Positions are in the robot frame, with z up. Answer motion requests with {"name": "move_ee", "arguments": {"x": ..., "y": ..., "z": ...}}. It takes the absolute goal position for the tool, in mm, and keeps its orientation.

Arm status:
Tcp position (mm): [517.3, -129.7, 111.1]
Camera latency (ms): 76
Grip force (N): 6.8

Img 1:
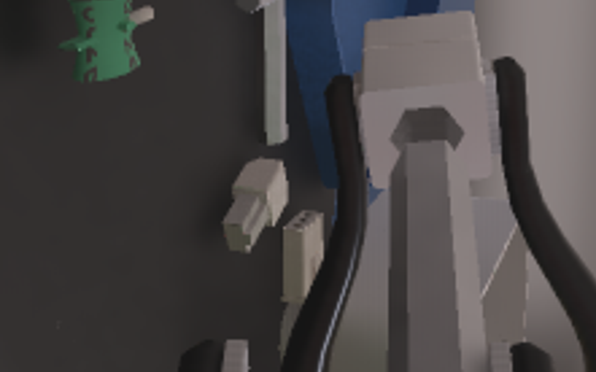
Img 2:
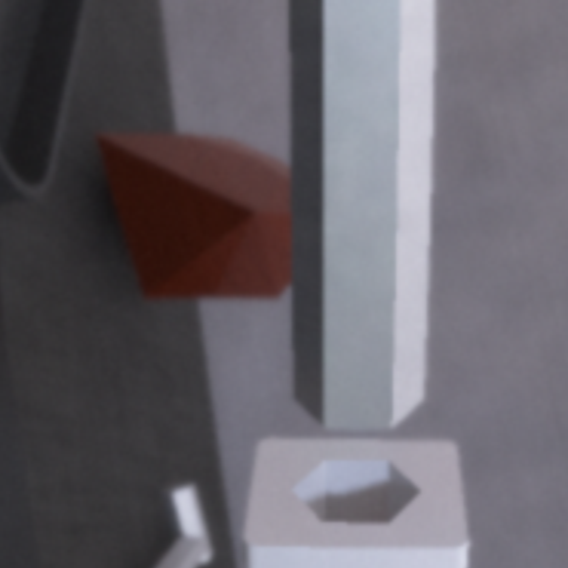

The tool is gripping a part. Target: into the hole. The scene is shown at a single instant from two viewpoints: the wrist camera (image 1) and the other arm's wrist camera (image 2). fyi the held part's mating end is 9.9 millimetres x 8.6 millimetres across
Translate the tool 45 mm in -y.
{"name": "move_ee", "arguments": {"x": 517.3, "y": -174.7, "z": 111.1}}
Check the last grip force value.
6.8 N
